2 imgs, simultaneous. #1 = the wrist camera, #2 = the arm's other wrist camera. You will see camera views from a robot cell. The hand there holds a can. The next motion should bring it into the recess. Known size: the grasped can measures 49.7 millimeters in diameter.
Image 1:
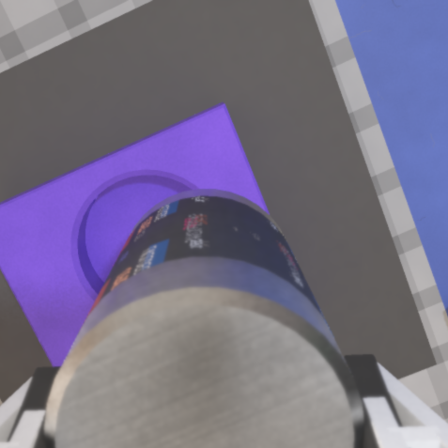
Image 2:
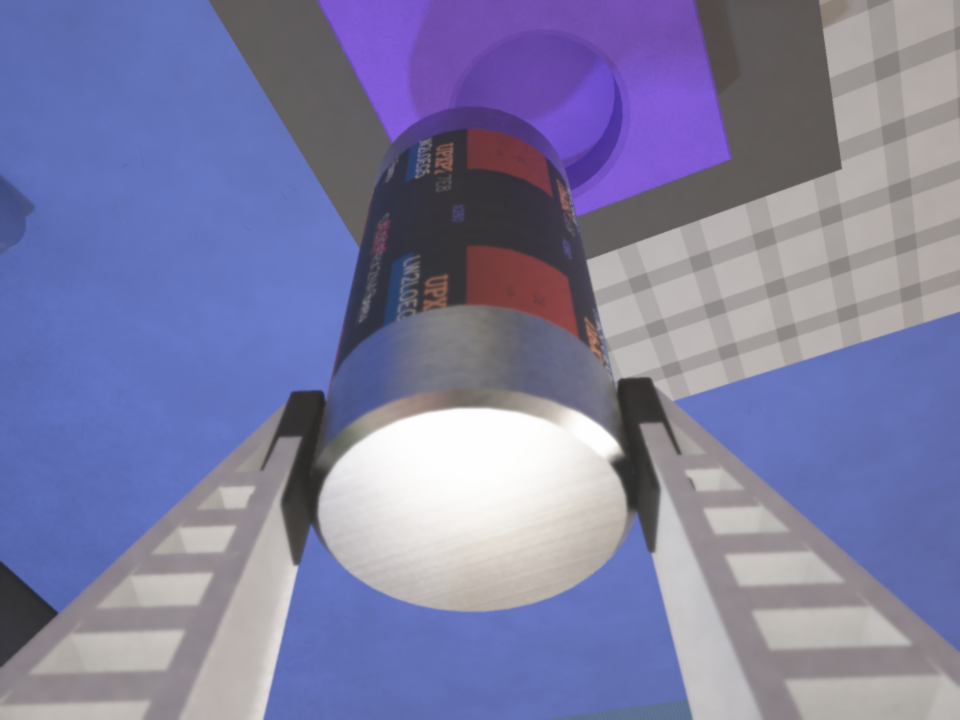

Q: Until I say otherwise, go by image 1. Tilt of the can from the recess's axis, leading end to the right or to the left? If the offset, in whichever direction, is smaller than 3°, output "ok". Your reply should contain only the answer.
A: ok
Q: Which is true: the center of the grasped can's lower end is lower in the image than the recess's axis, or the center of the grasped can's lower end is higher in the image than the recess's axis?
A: Higher
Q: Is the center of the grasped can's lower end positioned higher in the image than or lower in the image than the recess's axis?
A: Higher
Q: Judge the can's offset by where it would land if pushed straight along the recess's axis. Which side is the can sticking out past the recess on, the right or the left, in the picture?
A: right
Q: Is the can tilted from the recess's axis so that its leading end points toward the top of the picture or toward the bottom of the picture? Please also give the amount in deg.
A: Up, 0.7°
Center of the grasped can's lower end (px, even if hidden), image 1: [206, 273]
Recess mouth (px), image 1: [149, 249]
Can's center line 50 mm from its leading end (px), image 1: [205, 329]
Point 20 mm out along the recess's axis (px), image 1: [144, 262]
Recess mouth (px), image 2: [538, 125]
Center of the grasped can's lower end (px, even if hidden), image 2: [471, 198]
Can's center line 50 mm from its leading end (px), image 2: [472, 310]
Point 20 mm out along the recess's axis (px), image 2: [543, 153]
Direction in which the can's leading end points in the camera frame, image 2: [-0.01, -0.62, 0.78]
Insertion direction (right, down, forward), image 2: [-0.01, -0.63, 0.78]
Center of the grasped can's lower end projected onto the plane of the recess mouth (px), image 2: [471, 131]
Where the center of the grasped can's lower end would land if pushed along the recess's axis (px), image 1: [207, 244]
